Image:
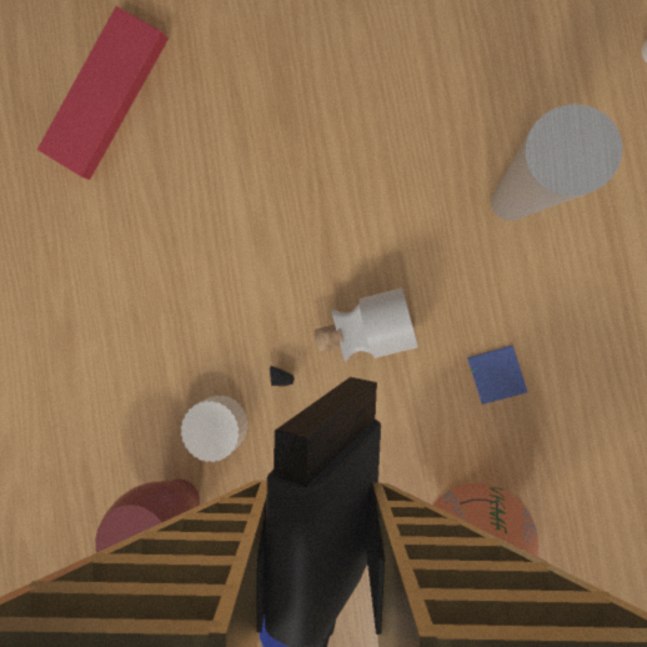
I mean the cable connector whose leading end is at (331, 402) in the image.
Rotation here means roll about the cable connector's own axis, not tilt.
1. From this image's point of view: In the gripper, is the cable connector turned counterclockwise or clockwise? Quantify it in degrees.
28 degrees clockwise

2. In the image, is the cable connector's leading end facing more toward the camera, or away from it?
Toward
